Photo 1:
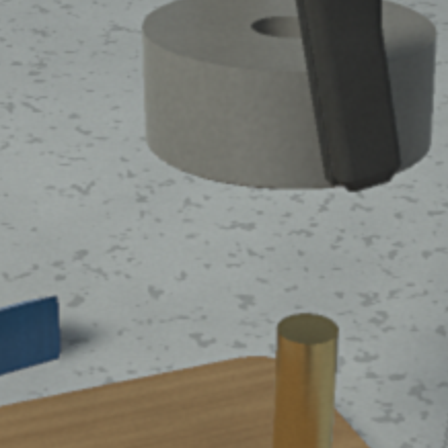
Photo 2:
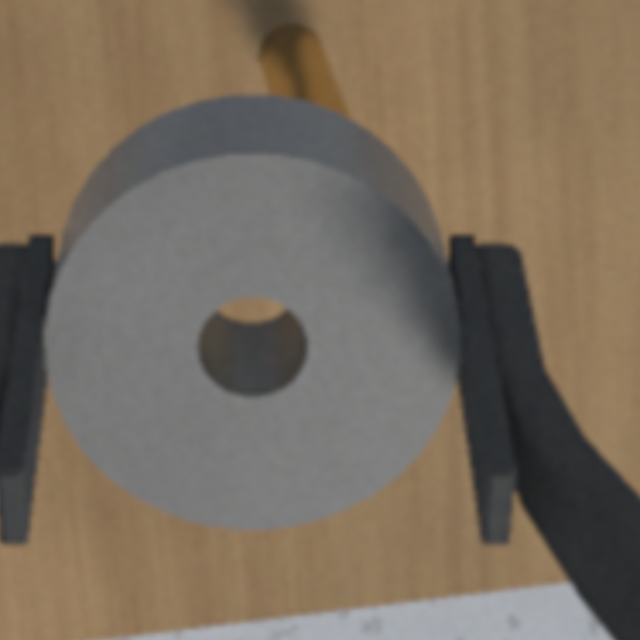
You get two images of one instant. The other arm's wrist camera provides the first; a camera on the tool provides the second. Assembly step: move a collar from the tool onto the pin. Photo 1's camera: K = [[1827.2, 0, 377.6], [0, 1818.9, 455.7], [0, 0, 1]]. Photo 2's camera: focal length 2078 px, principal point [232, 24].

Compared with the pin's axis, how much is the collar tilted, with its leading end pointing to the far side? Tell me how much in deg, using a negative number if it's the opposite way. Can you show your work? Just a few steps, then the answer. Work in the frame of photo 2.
Leading end at [251, 275]
10 mm back along its center line: [252, 325]
If it were straight, that would be at [262, 326]
The difference has a component of 2.8 px to the near side
At about 10.46 px/mm, that's 2.8 / 10.46 = 0.3 mm
Its rear end leans asin(0.3 / 10) = 2° that way, so its leading end points to the far side
Final answer: +2

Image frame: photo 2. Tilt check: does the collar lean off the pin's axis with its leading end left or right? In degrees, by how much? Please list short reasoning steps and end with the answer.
Leading end at [251, 275]
10 mm back along its center line: [252, 325]
If it were straight, that would be at [262, 326]
The difference has a component of 9.6 px left
At about 11.64 px/mm, that's 9.6 / 11.64 = 0.8 mm
Its rear end leans asin(0.8 / 10) = 5° that way, so its leading end points right
Final answer: 5° right

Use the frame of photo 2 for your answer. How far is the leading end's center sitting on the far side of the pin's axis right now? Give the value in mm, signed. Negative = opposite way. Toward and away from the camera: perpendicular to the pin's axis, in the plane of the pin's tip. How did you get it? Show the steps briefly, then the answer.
Photo 2: leading end at [251, 275], pin at [334, 183]
Photo 1: leading end at [288, 138], pin at [307, 328]
Let g be the gap along the axis, d the offset away from photo 2's camera, and s the offset to the right in photo 2
s ≈ -10.0 mm
In photo 2 it looks 5.4 mm out along the axis: 0.42 g + 0.91 d + 0.05 s = 5.4
In photo 1 it looks 23.2 mm out along the axis: 0.87 g - 0.3 d - 0.4 s = 23.2
Solving: g = 21.0 mm, d = -3.2 mm
Final answer: -3.2

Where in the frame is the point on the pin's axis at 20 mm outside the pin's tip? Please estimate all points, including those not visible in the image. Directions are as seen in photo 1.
[314, 183]

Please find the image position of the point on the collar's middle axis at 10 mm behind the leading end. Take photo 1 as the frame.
[289, 59]

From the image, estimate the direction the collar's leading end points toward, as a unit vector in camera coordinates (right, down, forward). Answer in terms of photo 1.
[-0.03, 0.87, 0.49]

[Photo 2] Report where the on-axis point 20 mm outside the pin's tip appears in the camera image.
[363, 270]

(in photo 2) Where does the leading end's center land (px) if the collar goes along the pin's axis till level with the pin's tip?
[231, 182]

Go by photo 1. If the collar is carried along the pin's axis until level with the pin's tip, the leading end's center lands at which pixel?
[283, 289]
